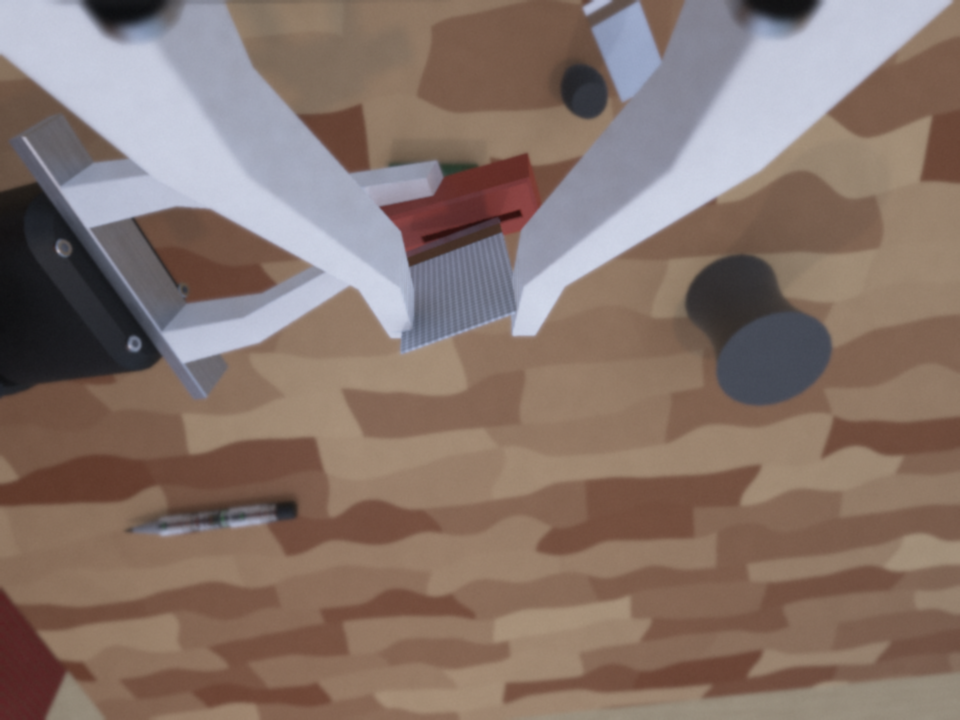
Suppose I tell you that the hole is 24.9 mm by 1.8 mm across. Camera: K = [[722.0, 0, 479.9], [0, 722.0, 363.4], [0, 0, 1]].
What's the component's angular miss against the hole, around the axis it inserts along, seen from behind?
3 degrees counterclockwise

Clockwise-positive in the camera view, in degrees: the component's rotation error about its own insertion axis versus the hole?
-3°

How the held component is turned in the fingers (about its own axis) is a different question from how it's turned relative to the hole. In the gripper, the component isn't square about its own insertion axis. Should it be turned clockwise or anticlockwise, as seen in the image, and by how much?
clockwise, 20°

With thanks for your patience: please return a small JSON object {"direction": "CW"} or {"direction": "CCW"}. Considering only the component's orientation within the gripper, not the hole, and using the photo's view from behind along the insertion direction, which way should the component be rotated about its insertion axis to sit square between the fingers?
{"direction": "CW"}

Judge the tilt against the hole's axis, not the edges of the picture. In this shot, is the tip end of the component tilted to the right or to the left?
It's tilted to the left.

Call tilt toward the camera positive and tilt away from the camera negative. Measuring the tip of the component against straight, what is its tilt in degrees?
-7°

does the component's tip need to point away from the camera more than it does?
no

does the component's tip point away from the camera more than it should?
yes

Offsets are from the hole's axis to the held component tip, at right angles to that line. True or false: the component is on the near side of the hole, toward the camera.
False

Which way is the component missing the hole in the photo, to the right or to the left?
It's missing it to the left.
